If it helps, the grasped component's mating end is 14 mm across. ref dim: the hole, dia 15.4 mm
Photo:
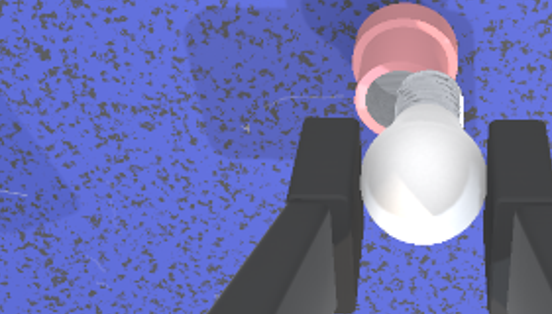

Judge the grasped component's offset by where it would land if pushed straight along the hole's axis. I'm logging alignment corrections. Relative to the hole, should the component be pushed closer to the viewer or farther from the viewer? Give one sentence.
It should be pushed farther from the viewer.
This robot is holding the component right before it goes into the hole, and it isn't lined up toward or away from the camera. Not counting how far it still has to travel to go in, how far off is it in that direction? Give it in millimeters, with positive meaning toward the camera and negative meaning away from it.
+2.5 mm
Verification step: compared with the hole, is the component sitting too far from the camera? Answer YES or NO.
NO
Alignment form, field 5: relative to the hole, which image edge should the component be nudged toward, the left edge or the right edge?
Left edge
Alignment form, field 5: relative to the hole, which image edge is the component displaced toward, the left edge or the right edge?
Right edge
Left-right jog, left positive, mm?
5.9 mm
